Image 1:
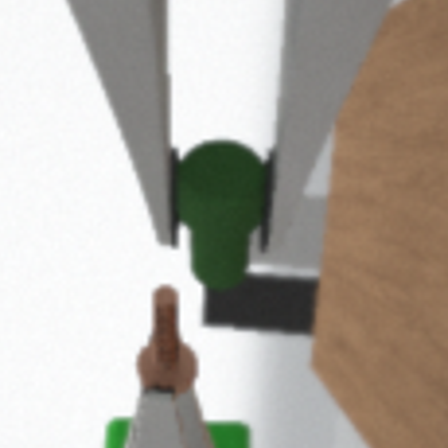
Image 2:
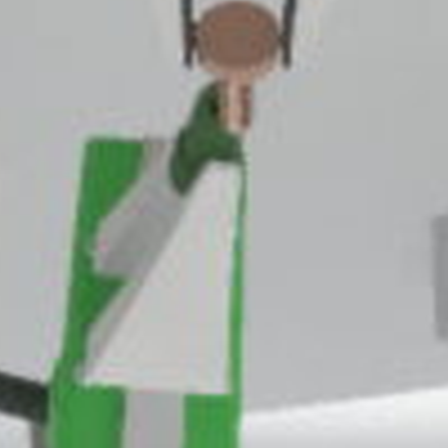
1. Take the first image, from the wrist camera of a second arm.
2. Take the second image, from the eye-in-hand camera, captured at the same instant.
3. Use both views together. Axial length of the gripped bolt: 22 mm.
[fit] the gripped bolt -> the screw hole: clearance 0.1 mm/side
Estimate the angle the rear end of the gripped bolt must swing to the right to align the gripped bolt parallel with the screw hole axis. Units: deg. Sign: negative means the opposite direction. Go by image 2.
+10
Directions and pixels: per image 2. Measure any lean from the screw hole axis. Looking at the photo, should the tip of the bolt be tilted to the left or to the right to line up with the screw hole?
To the left.
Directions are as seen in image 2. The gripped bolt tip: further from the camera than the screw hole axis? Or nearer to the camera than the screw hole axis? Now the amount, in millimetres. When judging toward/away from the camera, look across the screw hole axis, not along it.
nearer, 8.6 mm
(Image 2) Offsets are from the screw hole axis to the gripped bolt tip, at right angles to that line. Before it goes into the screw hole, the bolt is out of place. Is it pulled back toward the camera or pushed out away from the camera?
Pulled back
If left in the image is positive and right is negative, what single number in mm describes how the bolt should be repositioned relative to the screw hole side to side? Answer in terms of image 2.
+2.6 mm
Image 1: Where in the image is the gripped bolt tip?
(165, 293)
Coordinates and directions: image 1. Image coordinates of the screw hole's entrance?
(218, 264)
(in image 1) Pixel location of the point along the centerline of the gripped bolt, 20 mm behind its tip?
(167, 365)
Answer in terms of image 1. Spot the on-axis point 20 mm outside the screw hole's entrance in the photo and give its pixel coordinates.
(216, 326)
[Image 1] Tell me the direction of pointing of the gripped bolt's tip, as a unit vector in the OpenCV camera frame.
[-0.01, -0.62, -0.78]
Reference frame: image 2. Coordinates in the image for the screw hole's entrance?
(223, 106)
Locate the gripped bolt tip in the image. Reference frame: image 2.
(236, 121)
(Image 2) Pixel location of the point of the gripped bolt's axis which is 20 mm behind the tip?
(237, 43)
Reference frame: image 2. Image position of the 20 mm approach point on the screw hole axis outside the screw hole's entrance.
(247, 35)
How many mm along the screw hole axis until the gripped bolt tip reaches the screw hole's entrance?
10.1 mm
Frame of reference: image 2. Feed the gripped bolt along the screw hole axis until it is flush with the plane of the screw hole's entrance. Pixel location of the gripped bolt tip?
(224, 153)
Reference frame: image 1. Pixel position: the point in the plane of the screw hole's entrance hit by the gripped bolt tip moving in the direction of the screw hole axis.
(163, 261)
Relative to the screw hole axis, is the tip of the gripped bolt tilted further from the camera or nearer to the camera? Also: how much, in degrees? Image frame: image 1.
further, 10°
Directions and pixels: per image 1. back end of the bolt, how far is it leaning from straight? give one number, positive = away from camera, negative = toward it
-10°
